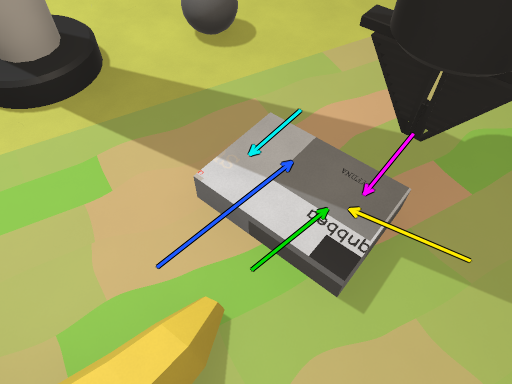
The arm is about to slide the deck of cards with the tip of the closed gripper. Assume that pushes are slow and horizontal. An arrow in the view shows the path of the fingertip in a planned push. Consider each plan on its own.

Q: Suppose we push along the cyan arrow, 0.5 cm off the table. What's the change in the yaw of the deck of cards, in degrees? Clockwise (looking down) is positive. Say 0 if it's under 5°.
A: -23

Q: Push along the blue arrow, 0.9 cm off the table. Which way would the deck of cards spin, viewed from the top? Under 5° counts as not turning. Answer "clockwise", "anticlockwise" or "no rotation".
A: clockwise

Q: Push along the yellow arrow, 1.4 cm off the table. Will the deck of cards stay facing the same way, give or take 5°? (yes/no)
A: yes
